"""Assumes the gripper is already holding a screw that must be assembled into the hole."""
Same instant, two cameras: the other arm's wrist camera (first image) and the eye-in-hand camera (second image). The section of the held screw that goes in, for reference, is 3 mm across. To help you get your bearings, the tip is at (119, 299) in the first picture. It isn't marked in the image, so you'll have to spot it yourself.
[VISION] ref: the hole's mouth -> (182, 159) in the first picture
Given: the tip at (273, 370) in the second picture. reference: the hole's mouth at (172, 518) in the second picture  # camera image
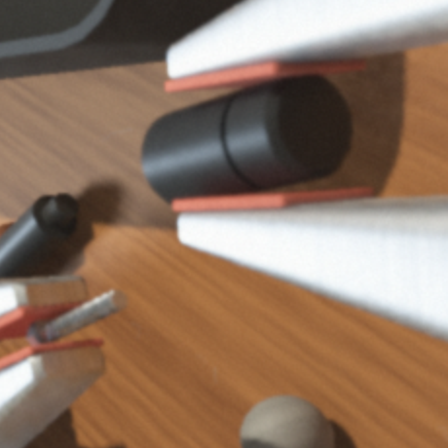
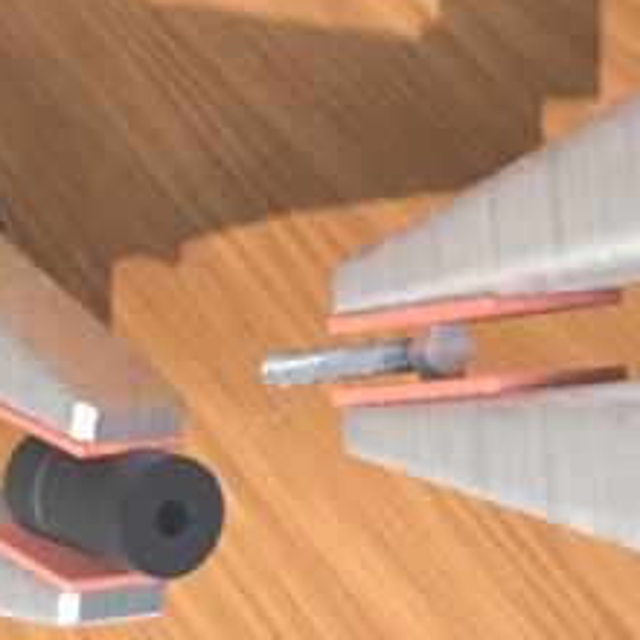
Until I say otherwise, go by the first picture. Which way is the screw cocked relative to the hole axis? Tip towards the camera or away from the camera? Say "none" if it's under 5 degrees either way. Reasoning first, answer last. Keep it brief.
Tip at (119, 299)
20 mm back along its center line: (49, 332)
If it were straight, that would be at (43, 309)
The difference has a component of 0.6 px away from the camera
At about 5.64 px/mm, that's 0.6 / 5.64 = 0.1 mm
Its tail end leans asin(0.1 / 20) = 0° that way
So: none

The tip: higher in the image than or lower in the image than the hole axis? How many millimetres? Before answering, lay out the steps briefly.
Tip at (119, 299), hole at (182, 159)
Gap along the axis ≈ 16.5 mm
Pushed straight in, it lands at (194, 289)
Its miss has a component of 130.2 px down in the image
Scale that way ≈ 7.75 px/mm
Offset = 130.2 / 7.75 = 16.8 mm
So: lower, 16.8 mm

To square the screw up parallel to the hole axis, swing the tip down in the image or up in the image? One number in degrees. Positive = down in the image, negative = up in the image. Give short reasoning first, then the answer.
Tip at (119, 299)
20 mm back along its center line: (49, 332)
If it were straight, that would be at (43, 309)
The difference has a component of 24.0 px down in the image
At about 6.54 px/mm, that's 24.0 / 6.54 = 3.7 mm
Its tail end leans asin(3.7 / 20) = 11° that way, so its tip points up in the image
So: 11
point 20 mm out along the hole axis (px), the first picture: (94, 183)
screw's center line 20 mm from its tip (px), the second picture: (427, 353)
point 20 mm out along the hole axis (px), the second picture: (297, 558)
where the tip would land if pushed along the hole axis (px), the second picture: (170, 350)
